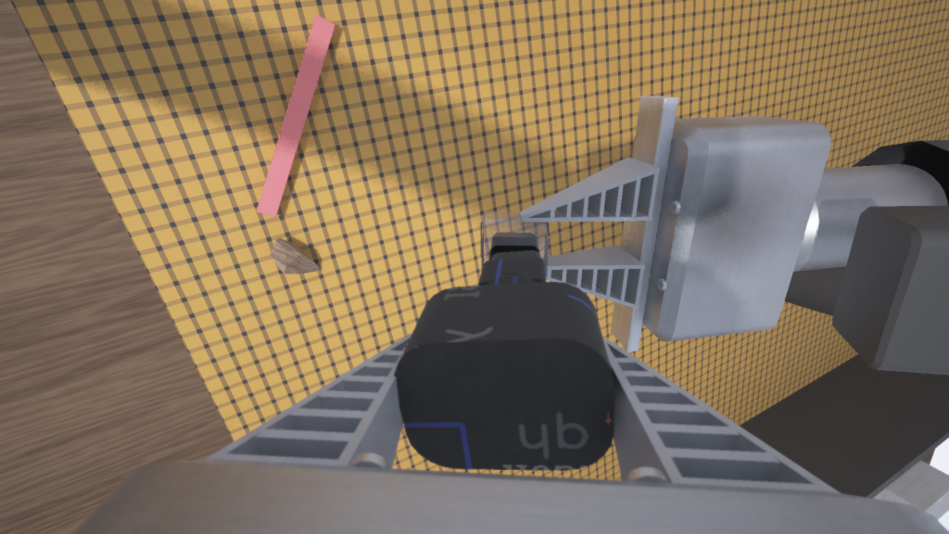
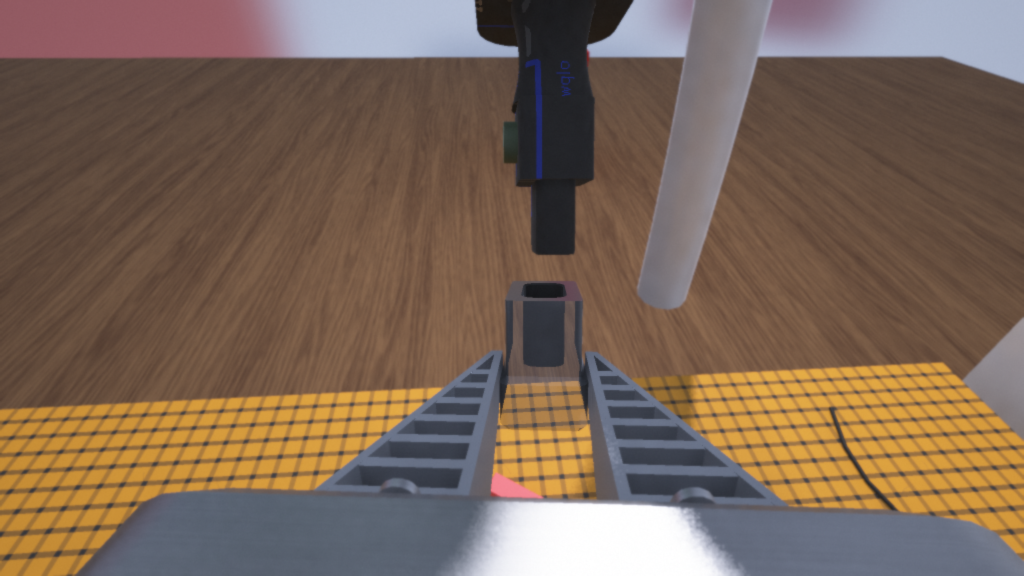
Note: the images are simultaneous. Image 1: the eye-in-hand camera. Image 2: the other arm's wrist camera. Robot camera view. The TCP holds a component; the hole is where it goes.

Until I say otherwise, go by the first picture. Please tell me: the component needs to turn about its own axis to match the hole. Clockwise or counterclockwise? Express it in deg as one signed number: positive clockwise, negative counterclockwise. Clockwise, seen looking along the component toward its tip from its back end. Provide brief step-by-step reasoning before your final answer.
Across its tip, its midline runs from (493, 263) to (539, 260)
Matched to the hole, that would run from (493, 261) to (539, 262)
So it's rolled about 6° counterclockwise
Final answer: 6
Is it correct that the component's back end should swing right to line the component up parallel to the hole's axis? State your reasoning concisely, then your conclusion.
Tip at (516, 261)
50 mm back along its center line: (509, 334)
If it were straight, that would be at (518, 334)
The difference has a component of 8.9 px left
At about 3.72 px/mm, that's 8.9 / 3.72 = 2.4 mm
Its back end leans asin(2.4 / 50) = 3° that way, so its tip points right
Final answer: Yes
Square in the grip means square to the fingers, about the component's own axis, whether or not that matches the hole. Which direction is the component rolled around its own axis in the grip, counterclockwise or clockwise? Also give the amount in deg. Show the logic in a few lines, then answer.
Across its tip, its midline runs from (493, 263) to (539, 260)
Square in the fingers, that would run from (493, 261) to (539, 262)
So it's rolled about 6° counterclockwise
Final answer: Counterclockwise, 6 deg
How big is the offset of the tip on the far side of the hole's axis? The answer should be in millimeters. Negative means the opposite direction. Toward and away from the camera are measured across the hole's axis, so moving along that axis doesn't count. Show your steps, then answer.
The first picture: tip at (516, 261), hole at (514, 257)
The second picture: tip at (551, 252), hole at (543, 289)
Let g be the gap along the axis, d the offset away from the first picture's camera, and s the offset to the right in the first picture
s ≈ 0.9 mm
In the first picture it looks 1.7 mm out along the axis: 0.38 g + 0.93 d - 0.01 s = 1.7
In the second picture it looks 8.8 mm out along the axis: 0.98 g - 0.01 d - 0.18 s = 8.8
Solving: g = 9.1 mm, d = -1.9 mm
Final answer: -1.9
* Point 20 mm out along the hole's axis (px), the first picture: (514, 278)
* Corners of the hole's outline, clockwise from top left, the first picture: (490, 245), (539, 246), (538, 268), (490, 268)
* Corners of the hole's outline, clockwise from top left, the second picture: (525, 283), (562, 283), (565, 297), (522, 297)
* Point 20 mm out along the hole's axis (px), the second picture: (544, 206)
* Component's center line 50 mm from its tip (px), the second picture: (552, 29)
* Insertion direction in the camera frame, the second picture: [0.01, 0.98, 0.18]
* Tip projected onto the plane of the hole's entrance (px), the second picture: (551, 290)
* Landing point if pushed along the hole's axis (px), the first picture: (516, 253)
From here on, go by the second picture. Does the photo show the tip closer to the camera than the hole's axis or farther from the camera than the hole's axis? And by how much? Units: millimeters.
Closer, 0.8 mm
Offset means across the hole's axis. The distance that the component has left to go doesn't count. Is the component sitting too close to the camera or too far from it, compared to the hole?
Too close
